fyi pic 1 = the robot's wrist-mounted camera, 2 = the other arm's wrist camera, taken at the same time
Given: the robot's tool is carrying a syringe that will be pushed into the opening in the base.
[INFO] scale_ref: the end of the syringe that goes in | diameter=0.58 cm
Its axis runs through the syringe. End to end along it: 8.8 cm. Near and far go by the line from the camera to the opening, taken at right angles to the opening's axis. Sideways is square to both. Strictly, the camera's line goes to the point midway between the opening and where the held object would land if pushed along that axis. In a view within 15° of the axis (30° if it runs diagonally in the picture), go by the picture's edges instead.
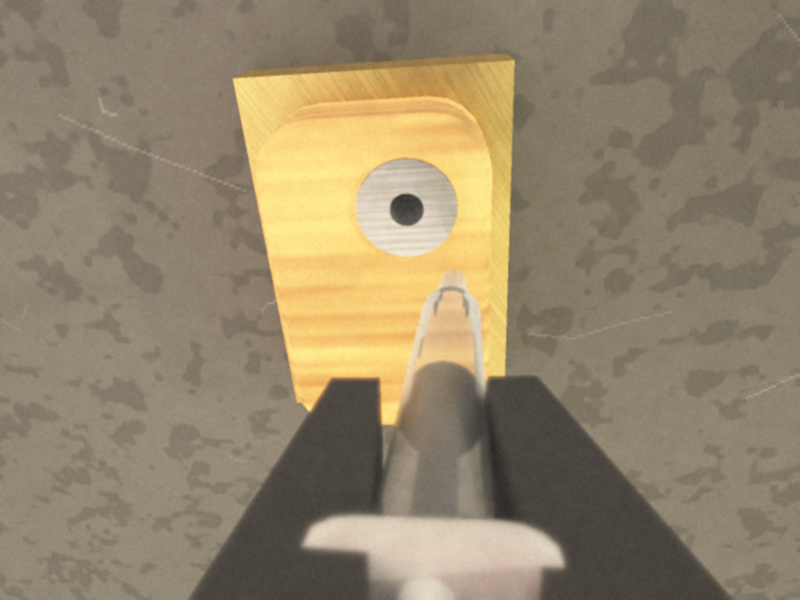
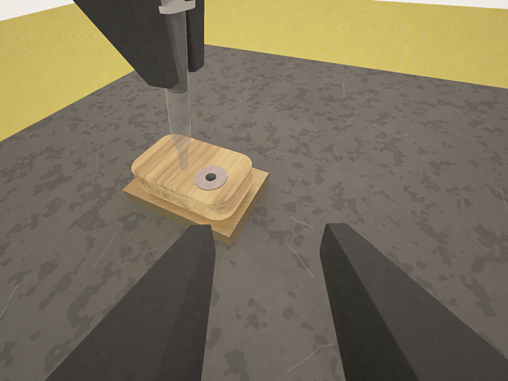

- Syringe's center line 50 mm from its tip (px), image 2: x=175, y=76
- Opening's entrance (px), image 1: x=406, y=210
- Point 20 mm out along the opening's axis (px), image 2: x=204, y=151

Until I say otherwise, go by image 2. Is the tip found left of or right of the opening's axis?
Left

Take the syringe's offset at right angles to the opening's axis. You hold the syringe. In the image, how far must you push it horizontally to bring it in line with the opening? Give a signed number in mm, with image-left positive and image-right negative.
-13.0 mm
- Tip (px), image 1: x=453, y=281

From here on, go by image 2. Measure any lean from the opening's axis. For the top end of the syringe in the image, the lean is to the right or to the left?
right

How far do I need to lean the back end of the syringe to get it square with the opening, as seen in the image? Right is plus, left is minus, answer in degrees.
-10.7°
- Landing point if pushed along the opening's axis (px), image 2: x=188, y=181
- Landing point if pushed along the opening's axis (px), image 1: x=451, y=254
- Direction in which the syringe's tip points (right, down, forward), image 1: [0.11, -0.30, 0.95]
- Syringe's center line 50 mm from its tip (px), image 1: x=442, y=416
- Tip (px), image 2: x=183, y=167
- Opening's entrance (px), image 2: x=210, y=177

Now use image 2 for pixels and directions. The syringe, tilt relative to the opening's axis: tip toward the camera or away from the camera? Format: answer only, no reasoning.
Away

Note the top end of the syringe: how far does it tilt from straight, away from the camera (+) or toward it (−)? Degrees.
-6.4°
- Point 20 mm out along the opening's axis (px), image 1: x=402, y=253

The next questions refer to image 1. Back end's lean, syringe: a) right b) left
b

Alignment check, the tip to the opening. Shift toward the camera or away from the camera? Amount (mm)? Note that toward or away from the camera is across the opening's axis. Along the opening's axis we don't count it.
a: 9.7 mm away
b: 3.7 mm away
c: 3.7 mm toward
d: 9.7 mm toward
d

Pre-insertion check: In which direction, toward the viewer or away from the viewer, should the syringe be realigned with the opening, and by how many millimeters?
Toward the viewer, 9.7 mm
